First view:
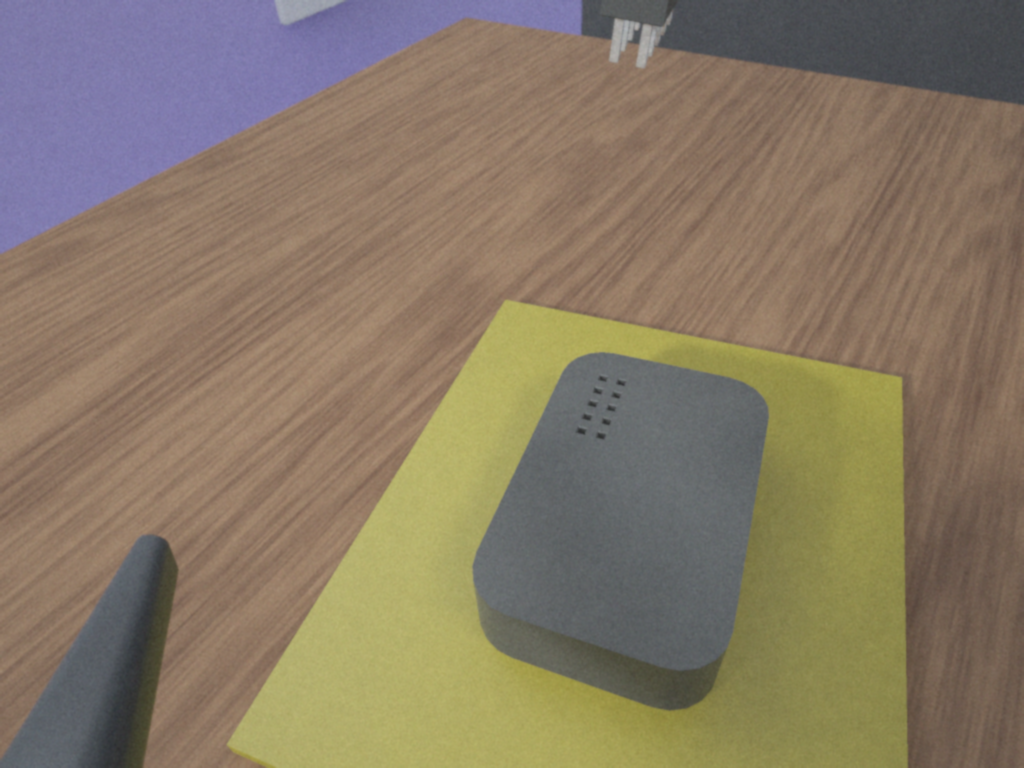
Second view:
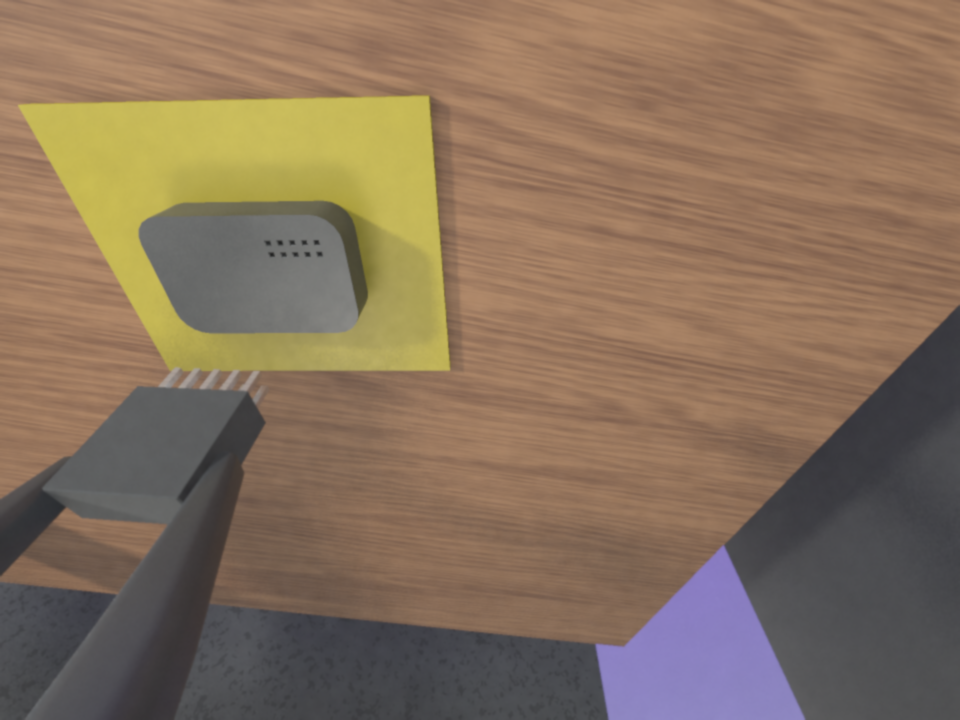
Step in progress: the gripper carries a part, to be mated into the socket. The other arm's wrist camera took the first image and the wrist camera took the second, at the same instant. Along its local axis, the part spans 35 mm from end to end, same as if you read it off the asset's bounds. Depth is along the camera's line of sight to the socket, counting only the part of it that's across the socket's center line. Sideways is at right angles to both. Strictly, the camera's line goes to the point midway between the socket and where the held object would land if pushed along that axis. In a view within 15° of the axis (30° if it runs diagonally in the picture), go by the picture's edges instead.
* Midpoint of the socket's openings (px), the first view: [602, 405]
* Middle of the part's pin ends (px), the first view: [641, 40]
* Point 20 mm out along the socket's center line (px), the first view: [605, 348]
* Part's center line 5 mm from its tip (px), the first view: [645, 13]
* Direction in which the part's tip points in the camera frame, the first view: [-0.03, 0.65, 0.76]
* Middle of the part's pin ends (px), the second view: [222, 378]
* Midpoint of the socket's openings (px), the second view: [294, 249]
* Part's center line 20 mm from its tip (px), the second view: [173, 444]
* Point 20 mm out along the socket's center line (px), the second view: [274, 269]
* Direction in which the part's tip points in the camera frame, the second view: [0.08, -0.68, 0.73]
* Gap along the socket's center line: 0.0859 m
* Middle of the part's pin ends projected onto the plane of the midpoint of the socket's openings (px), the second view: [329, 248]
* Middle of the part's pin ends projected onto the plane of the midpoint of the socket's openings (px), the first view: [616, 368]
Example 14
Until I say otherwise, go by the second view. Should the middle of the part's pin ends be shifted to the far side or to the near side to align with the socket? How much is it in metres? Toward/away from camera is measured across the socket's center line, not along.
0.0113 m to the far side
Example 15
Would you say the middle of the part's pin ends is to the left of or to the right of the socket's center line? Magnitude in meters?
0.0096 m right
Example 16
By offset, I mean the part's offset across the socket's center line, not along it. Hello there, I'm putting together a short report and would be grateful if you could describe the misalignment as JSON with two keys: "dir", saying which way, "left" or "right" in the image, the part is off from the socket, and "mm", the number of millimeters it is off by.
{"dir": "right", "mm": 9.6}
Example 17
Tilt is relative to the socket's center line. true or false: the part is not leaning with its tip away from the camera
true
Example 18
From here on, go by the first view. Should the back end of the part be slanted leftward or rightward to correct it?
It should be slanted leftward.
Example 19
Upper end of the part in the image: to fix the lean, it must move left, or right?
left
